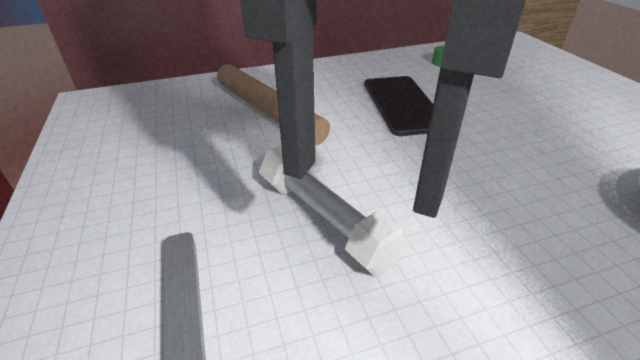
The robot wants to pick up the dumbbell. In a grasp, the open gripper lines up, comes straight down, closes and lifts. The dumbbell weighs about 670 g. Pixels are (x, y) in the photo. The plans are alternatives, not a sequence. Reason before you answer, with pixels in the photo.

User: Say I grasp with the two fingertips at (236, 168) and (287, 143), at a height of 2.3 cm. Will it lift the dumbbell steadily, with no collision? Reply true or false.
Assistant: Way in: clear.
Between the pads: nothing. They close 0.5 cm to the side of it.
Answer: false

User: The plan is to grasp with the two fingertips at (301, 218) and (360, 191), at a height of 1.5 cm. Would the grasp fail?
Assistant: Way in: clear.
The fingers overlap it by 1.8 cm from their tips.
Width at the pads: 2.4 cm
Once gripped, the pads press on it head-on.
Weight: about 670 g
Center of mass: (325, 202), 0.0 cm horizontally from the middle of where it's gripped
The pads can hold that.
Answer: No.
